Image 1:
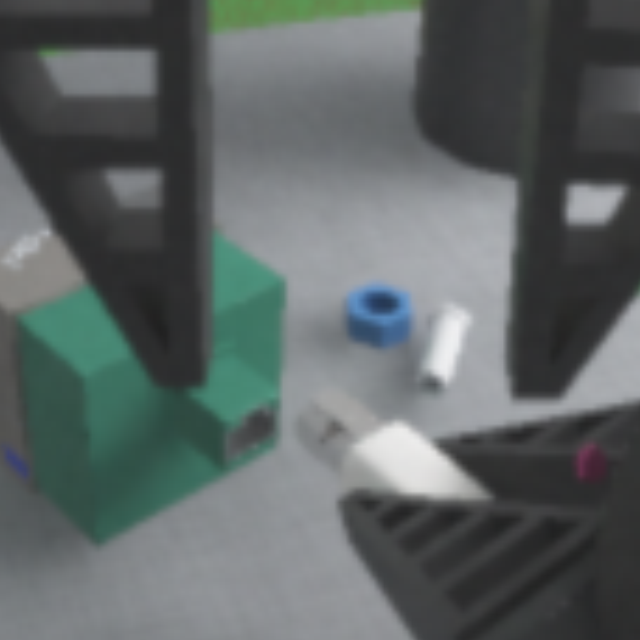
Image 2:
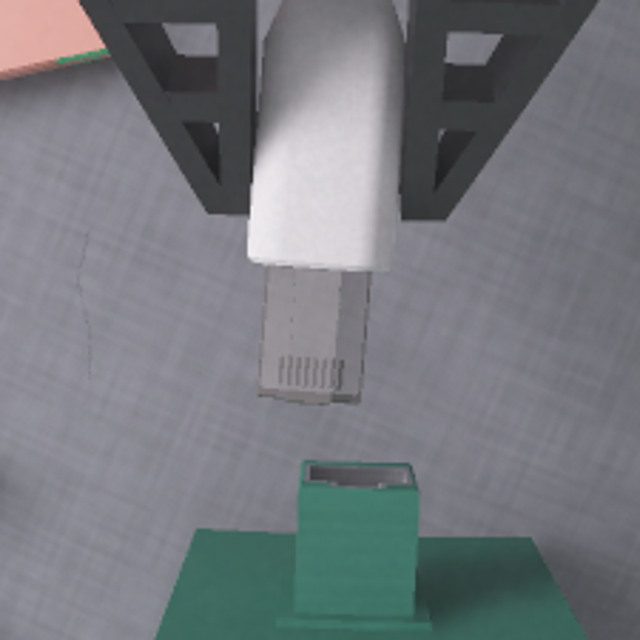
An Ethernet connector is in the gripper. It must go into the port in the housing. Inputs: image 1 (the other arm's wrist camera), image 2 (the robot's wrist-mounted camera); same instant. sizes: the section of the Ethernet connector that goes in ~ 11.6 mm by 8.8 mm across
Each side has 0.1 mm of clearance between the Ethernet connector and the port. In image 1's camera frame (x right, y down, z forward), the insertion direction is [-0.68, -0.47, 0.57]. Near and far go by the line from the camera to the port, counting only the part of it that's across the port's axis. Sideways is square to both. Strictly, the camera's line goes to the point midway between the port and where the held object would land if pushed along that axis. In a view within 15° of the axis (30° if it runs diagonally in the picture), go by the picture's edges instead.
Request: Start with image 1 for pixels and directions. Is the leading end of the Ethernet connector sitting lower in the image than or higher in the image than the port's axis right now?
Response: higher
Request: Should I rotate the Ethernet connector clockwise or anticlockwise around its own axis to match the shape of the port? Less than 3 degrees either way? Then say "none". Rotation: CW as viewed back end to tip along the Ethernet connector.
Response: none
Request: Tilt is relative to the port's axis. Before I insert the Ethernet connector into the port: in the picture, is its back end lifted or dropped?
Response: Dropped
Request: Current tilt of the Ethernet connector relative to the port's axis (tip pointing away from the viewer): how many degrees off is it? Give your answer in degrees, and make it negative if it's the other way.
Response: 1
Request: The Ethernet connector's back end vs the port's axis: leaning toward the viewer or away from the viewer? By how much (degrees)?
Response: 1 degree toward
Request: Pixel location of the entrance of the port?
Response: (253, 433)
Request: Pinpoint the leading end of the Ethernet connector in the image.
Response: (318, 413)
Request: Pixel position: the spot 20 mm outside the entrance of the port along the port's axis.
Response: (321, 486)
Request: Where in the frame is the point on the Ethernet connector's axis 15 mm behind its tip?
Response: (370, 457)
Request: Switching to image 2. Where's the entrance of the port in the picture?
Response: (357, 474)
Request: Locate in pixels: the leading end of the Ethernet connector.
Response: (309, 396)
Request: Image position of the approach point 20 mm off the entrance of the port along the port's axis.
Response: (364, 315)
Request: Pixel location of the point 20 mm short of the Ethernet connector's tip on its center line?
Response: (322, 221)
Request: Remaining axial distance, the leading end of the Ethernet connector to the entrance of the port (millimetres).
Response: 11.6 mm
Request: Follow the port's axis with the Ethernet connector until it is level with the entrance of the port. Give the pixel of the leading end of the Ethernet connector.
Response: (305, 493)
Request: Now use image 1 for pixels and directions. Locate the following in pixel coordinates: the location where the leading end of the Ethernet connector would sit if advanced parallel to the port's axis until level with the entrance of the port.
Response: (278, 384)
